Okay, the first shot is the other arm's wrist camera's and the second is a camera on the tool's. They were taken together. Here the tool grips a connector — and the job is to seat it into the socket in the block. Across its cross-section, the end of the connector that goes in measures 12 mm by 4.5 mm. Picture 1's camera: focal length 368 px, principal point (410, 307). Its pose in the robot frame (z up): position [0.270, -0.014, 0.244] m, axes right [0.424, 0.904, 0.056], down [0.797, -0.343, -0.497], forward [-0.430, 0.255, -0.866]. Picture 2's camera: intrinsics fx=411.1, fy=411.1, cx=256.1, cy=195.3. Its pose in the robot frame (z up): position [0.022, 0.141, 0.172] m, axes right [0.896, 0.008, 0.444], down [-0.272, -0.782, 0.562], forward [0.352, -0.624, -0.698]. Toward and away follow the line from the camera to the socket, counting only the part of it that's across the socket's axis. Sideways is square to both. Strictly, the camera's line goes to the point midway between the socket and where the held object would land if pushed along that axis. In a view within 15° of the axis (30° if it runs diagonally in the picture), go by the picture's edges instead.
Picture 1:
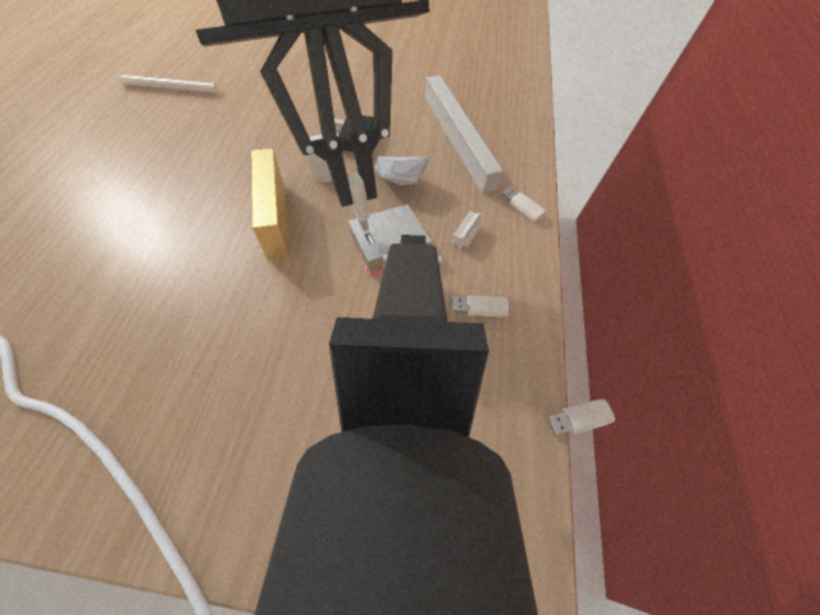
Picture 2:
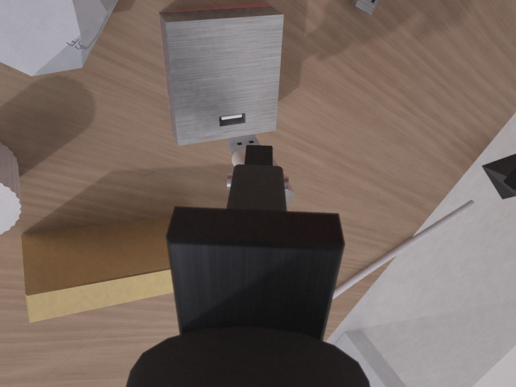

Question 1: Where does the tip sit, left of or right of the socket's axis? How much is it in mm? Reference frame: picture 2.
1.9 mm left
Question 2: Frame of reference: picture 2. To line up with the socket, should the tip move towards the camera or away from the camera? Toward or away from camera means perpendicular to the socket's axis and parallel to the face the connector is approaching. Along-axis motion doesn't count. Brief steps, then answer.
Picture 2: tip at (241, 140), socket at (232, 119)
Picture 1: tip at (364, 226), socket at (369, 238)
Let g be the gap along the axis, d the offset away from picture 2's camera, and s the offset to the right in picture 2
s ≈ -1.9 mm
In picture 2 it looks 9.4 mm out along the axis: 0.54 g + 0.84 d + 0.01 s = 9.4
In picture 1 it looks 9.2 mm out along the axis: 0.72 g - 0.5 d - 0.48 s = 9.2
Solving: g = 13.3 mm, d = 2.6 mm
So: towards
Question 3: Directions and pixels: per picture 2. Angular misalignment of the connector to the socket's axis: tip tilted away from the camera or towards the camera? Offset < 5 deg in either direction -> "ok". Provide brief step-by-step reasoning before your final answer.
Tip at (241, 140)
10 mm back along its center line: (248, 152)
If it were straight, that would be at (249, 151)
The difference has a component of 0.7 px away from the camera
At about 1.9 px/mm, that's 0.7 / 1.9 = 0.4 mm
Its tail end leans asin(0.4 / 10) = 2° that way, so its tip points towards the camera
So: ok
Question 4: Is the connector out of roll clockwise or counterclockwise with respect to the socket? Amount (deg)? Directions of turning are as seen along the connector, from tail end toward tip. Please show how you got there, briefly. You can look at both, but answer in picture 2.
Across its tip, its midline runs from (228, 142) to (254, 138)
Matched to the socket, that would run from (228, 142) to (254, 138)
So it's rolled about 0°
So: 0 deg
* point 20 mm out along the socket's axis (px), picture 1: (367, 218)
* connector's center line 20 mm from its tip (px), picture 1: (360, 205)
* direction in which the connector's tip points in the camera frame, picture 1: [0.04, 0.57, 0.82]
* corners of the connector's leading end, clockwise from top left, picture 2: (228, 137), (254, 133), (253, 142), (228, 146)
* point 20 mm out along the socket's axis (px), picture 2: (247, 141)
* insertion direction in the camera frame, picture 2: [-0.35, -0.58, 0.73]
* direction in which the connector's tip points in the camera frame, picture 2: [-0.33, -0.63, 0.70]
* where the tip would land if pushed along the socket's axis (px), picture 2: (231, 126)
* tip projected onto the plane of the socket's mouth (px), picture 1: (365, 239)
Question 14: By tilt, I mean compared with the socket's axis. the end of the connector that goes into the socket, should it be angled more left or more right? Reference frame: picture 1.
left
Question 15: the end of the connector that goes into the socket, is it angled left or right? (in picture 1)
right
